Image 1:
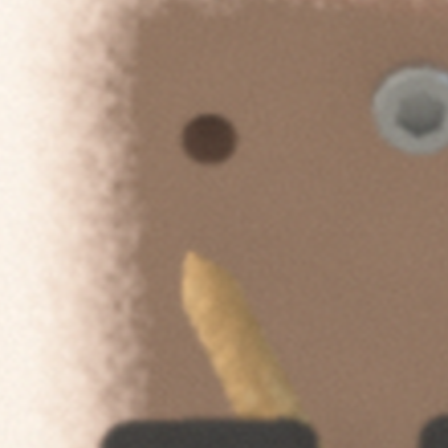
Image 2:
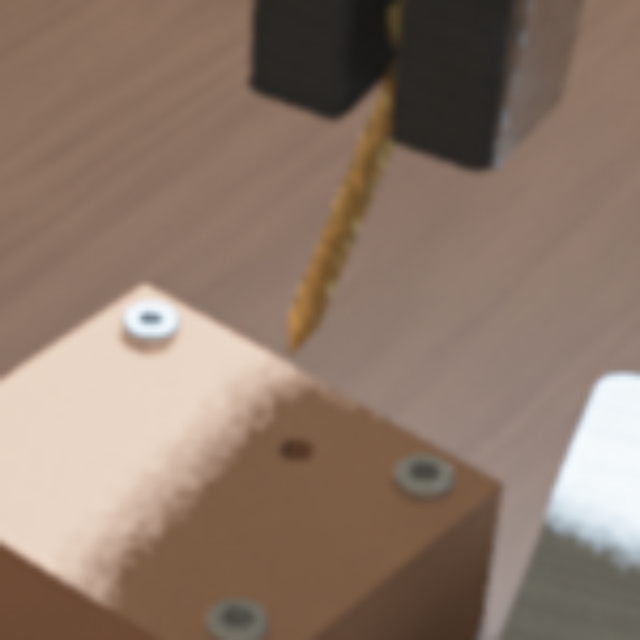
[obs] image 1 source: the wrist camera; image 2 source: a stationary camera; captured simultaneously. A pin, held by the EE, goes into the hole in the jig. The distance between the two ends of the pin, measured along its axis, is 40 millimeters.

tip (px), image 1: (191, 255)
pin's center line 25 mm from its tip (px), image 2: (371, 156)
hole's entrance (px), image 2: (297, 449)
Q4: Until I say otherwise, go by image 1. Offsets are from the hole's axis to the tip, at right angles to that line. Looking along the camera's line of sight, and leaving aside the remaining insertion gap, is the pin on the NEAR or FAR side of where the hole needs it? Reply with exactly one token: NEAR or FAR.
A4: FAR
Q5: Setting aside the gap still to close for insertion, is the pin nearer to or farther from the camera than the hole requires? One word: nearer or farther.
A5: farther
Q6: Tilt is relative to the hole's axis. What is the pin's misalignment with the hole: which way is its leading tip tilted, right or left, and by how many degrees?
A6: Left, 13.8 degrees
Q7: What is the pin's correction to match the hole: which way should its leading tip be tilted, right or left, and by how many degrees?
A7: Right, 13.8 degrees
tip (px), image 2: (290, 353)
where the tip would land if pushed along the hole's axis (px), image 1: (194, 156)
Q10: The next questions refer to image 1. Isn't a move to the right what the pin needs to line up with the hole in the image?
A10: Yes
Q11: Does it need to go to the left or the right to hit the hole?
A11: right
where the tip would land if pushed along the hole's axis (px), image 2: (282, 452)
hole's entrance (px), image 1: (209, 139)
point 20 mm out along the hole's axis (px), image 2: (310, 283)
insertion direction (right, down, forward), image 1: [0.03, -0.27, 0.96]
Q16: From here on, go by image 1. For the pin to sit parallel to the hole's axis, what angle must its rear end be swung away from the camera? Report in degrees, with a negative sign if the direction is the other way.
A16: +2.6
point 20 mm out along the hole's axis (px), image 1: (206, 310)
